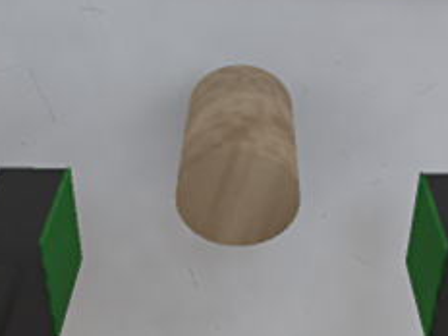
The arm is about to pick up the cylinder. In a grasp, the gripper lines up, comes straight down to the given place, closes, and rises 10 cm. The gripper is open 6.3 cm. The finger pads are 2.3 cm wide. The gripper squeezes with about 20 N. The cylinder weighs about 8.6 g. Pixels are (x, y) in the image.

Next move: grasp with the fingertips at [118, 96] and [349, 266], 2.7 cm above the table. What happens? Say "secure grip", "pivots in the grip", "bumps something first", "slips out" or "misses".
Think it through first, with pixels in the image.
Way in: clear.
The fingers overlap it by 0.3 cm from their tips.
Width at the pads: 2.3 cm
Once gripped, the pads press on it head-on.
Weight: about 8.6 g
Center of mass: [239, 150], 0.1 cm horizontally from the middle of where it's gripped
The pads can hold that.
Answer: secure grip
